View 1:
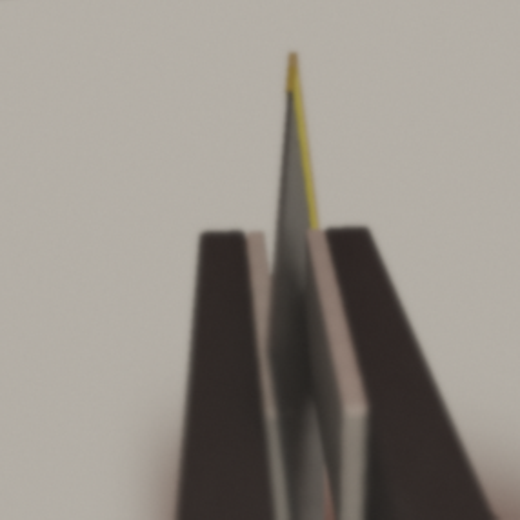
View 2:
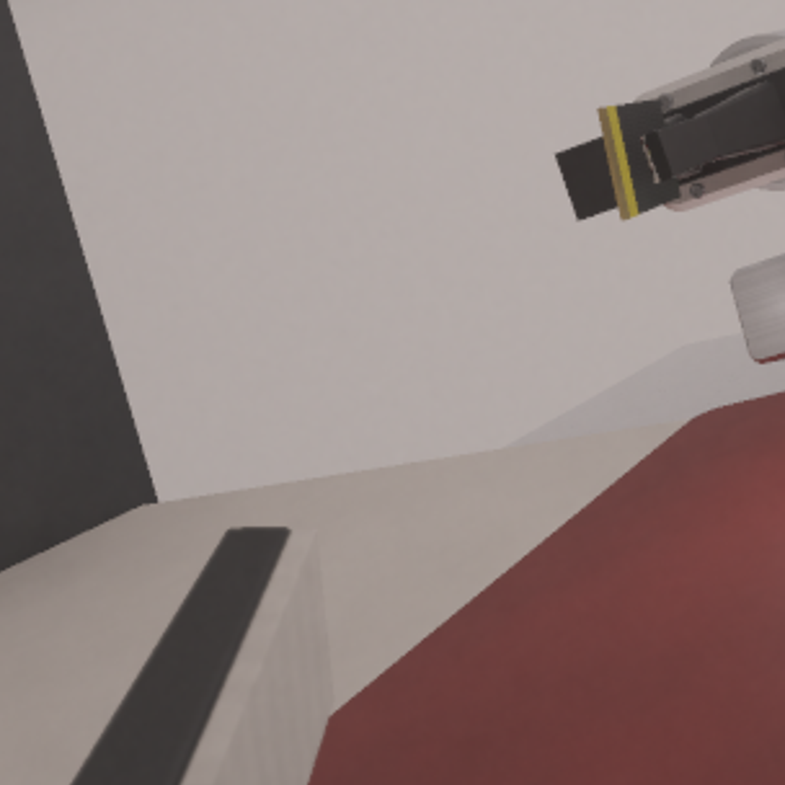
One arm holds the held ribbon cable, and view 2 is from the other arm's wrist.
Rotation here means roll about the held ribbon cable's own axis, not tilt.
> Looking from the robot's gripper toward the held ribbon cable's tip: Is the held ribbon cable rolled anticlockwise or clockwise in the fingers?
anticlockwise
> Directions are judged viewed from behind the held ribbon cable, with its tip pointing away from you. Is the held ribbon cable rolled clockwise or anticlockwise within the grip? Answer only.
anticlockwise
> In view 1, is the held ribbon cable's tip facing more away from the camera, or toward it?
away
